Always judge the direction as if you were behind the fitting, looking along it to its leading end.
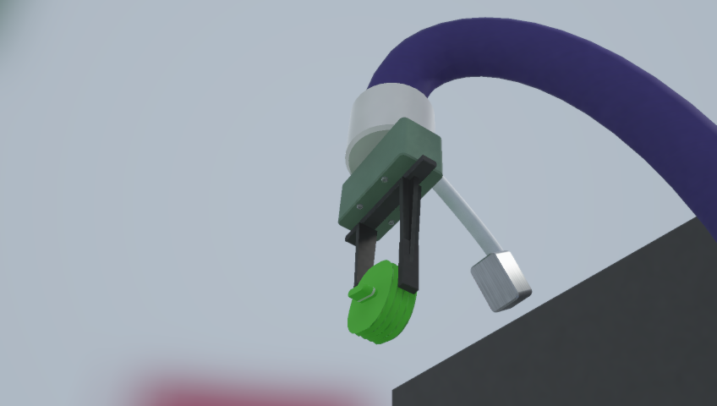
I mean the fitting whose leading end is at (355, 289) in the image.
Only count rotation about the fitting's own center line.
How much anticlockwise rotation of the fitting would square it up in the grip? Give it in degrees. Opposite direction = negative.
-16.8
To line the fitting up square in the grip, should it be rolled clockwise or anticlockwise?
Clockwise
